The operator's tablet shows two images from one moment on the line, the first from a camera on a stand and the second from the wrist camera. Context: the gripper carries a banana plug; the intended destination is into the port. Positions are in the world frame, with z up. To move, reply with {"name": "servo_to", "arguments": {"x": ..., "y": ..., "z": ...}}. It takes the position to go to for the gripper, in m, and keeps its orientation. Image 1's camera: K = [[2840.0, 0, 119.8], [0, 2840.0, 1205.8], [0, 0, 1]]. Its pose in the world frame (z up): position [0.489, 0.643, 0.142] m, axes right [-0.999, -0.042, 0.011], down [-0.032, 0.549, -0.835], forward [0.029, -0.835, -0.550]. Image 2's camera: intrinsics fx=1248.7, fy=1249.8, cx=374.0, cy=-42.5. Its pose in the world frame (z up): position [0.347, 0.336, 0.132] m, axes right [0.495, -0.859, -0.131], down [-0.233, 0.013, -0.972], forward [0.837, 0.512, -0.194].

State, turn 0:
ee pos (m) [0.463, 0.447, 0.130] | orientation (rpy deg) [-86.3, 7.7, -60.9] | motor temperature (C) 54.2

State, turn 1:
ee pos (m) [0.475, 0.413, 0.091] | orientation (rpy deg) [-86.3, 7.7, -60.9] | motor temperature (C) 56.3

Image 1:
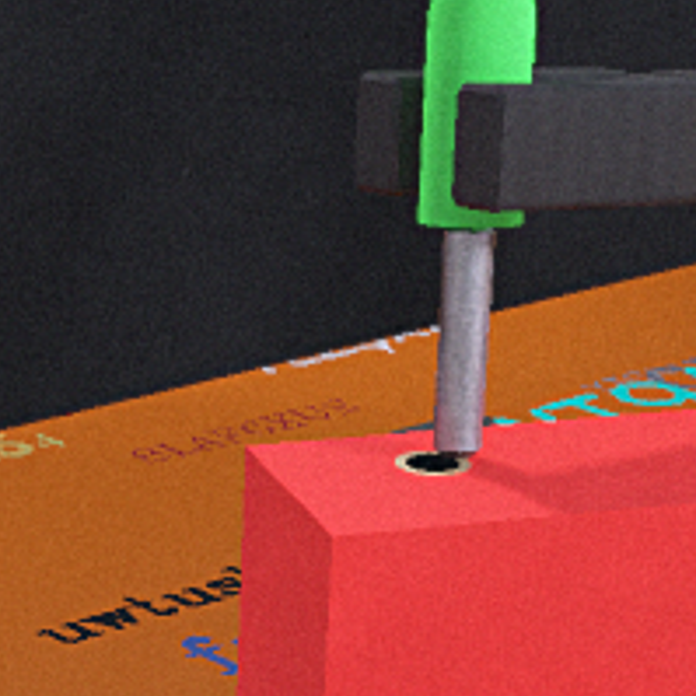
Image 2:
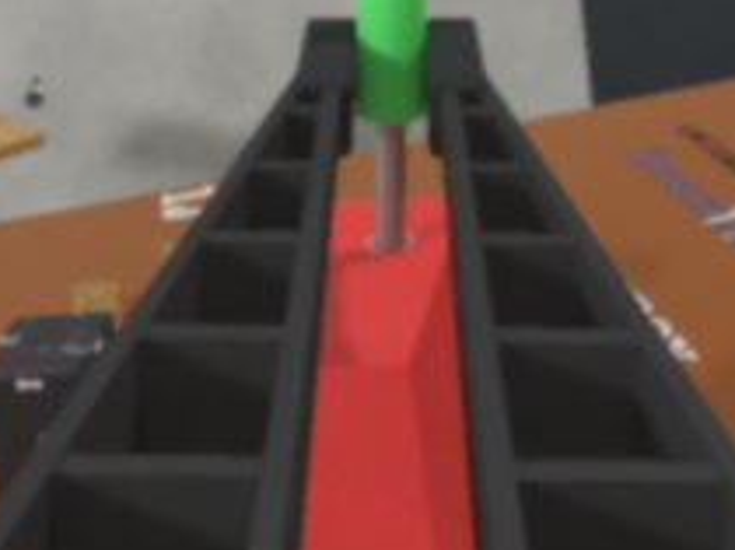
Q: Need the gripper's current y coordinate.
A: 0.413 m
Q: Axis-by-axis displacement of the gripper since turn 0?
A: [0.012, -0.034, -0.039]
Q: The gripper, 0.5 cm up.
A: {"name": "servo_to", "arguments": {"x": 0.475, "y": 0.413, "z": 0.096}}
